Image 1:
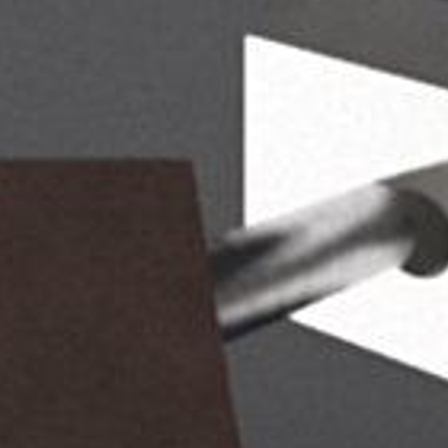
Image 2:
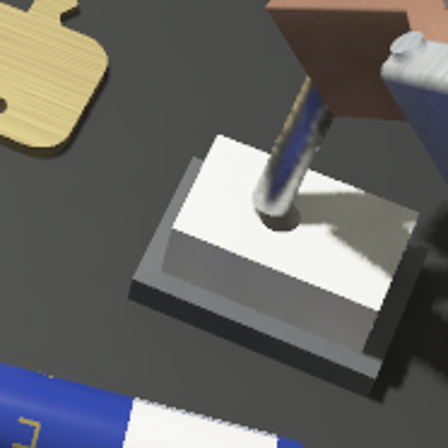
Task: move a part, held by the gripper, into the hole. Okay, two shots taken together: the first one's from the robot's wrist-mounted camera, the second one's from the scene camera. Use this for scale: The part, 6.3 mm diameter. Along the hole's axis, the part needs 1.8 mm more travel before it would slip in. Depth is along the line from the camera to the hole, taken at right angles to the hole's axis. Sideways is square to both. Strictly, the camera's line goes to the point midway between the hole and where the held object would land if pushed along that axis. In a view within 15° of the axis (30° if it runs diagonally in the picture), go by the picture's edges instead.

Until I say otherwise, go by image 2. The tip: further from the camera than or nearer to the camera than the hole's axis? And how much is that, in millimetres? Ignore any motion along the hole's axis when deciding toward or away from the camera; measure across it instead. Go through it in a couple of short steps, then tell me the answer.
Image 2: tip at (270, 201), hole at (279, 215)
Image 1: tip at (372, 229), hole at (414, 234)
Let g be the gap along the axis, d the offset away from image 2's camera, and s the offset to the right in image 2
s ≈ -2.1 mm
In image 2 it looks 1.7 mm out along the axis: 0.61 g + 0.8 d = 1.7
In image 1 it looks 2.0 mm out along the axis: 0.68 g - 0.47 d - 0.57 s = 2.0
Solving: g = 1.7 mm, d = 0.8 mm
So: 0.8 mm further
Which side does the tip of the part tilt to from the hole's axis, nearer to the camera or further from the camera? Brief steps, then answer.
If it were straight, the part would be seen about 38° from end-on
It's seen about 50° from end-on
Its back end leans 50 - 38 = 12° further from the camera, so its tip points nearer to the camera
So: Nearer
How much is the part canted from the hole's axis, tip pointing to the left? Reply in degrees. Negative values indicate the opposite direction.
+6
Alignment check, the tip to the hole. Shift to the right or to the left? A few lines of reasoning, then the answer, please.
Tip at (270, 201), hole at (279, 215)
Gap along the axis ≈ 1.8 mm
Pushed straight in, it lands at (268, 208)
Its miss has a component of 13.2 px to the left
Scale that way ≈ 6.44 px/mm
Offset = 13.2 / 6.44 = 2.0 mm
So: Right
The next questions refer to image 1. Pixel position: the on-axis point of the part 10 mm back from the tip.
(293, 260)
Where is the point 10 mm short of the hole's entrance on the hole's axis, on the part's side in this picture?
(323, 294)
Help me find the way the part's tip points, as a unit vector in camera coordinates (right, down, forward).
[0.67, -0.28, 0.69]
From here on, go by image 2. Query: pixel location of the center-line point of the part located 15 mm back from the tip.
(302, 135)
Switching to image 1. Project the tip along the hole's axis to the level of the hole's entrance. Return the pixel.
(388, 218)
